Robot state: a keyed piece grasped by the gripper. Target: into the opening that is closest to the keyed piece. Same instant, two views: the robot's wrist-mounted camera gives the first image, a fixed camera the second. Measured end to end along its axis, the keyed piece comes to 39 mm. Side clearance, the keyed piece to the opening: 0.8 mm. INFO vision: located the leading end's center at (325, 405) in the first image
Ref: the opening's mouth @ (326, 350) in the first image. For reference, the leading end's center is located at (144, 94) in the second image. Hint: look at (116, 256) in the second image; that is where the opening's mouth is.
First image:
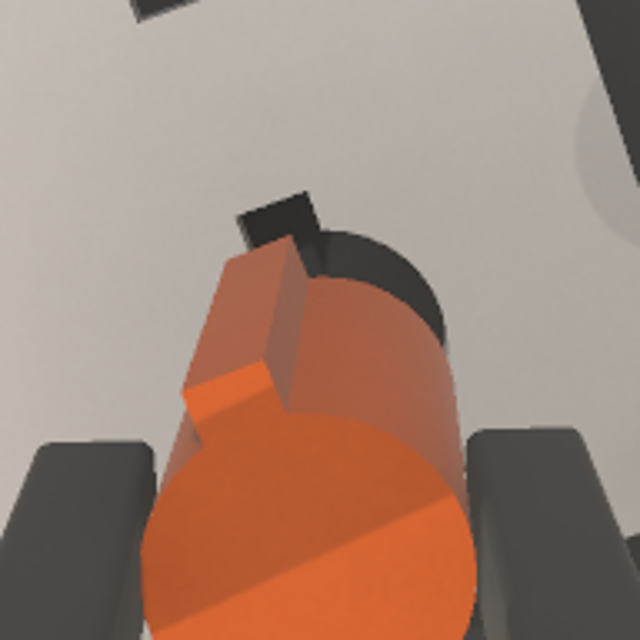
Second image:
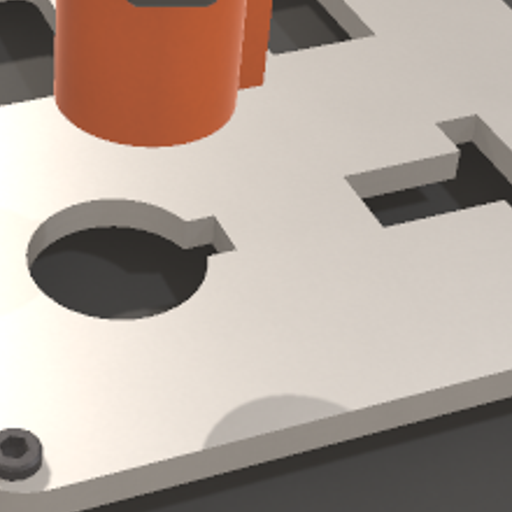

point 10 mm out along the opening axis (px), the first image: (326, 379)
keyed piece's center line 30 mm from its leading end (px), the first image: (312, 528)
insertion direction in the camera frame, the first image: [-0.06, -0.18, 0.98]
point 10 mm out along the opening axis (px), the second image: (119, 198)
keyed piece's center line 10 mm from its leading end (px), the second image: (149, 25)
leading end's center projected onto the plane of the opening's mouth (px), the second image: (137, 255)
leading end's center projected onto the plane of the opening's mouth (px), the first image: (323, 323)
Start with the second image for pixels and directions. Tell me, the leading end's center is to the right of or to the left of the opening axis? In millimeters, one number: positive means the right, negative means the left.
3
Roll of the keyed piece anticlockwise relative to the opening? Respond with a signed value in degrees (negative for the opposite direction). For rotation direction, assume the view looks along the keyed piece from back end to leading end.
2
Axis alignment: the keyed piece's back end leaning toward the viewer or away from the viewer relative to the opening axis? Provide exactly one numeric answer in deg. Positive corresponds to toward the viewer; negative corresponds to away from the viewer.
-2
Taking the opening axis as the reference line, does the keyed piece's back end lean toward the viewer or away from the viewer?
away
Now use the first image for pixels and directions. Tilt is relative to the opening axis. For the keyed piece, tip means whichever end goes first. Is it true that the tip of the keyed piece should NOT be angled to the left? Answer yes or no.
no
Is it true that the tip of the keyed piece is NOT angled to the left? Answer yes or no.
yes
